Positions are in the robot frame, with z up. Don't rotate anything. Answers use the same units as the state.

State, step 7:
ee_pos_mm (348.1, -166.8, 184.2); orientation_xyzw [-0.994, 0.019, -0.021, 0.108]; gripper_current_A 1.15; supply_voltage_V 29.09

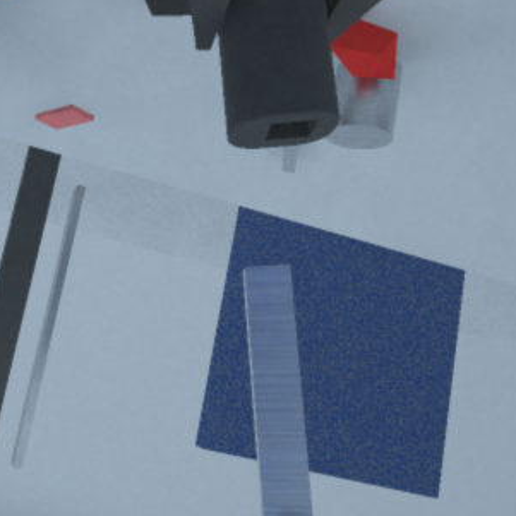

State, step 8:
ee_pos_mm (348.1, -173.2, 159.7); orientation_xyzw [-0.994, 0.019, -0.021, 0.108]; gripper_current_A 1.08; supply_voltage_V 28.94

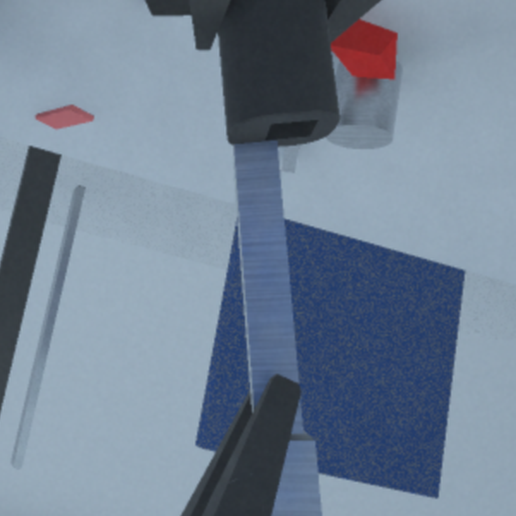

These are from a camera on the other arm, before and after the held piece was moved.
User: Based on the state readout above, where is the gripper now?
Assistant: (348.1, -173.2, 159.7)
